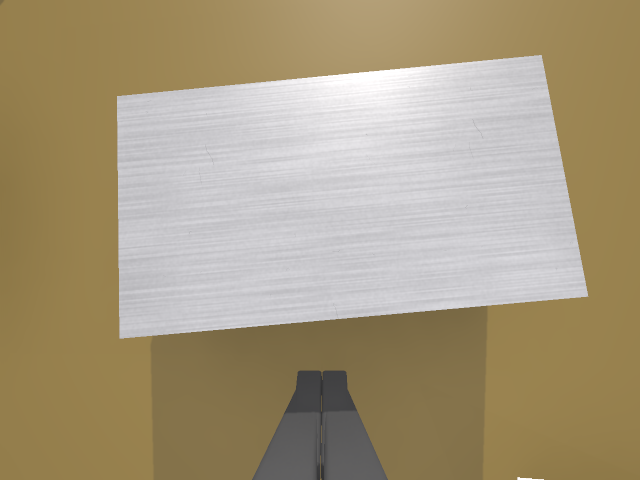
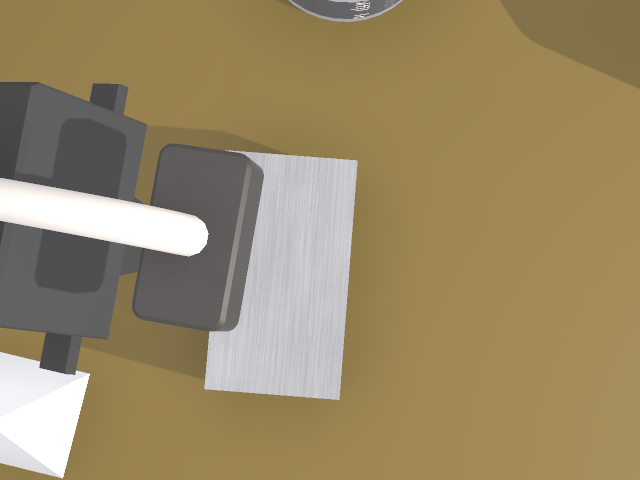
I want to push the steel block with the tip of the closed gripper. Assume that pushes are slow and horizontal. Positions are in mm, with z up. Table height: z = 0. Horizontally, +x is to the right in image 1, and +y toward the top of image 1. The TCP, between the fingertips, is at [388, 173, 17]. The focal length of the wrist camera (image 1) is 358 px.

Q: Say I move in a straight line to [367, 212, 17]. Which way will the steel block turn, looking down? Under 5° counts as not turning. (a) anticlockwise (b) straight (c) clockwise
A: c
